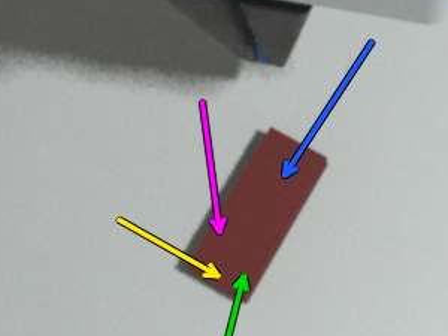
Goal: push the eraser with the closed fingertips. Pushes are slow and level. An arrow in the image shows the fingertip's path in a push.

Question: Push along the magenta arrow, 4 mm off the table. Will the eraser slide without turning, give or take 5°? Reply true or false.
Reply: false
